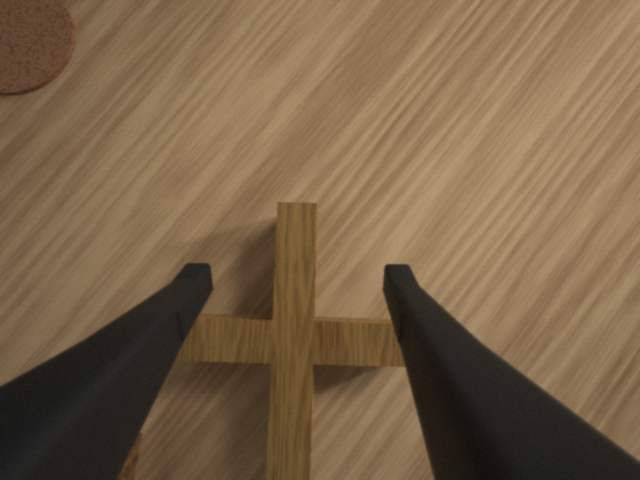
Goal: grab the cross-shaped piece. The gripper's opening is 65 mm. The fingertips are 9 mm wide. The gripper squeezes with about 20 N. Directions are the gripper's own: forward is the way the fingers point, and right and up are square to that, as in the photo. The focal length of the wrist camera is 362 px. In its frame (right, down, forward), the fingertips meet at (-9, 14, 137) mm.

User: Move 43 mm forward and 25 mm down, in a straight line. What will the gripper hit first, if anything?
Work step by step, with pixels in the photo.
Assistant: Path of the gripper's tip: (297, 277) to (304, 280)
Height above the table: 102 mm to 53 mm
Nothing is in the way.
Answer: Nothing

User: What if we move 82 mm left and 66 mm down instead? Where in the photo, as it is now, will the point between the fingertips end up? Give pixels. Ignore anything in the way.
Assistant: (119, 405)

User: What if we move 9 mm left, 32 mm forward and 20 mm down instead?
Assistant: (283, 282)

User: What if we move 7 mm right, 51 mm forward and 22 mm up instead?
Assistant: (317, 187)

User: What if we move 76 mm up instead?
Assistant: (291, 53)
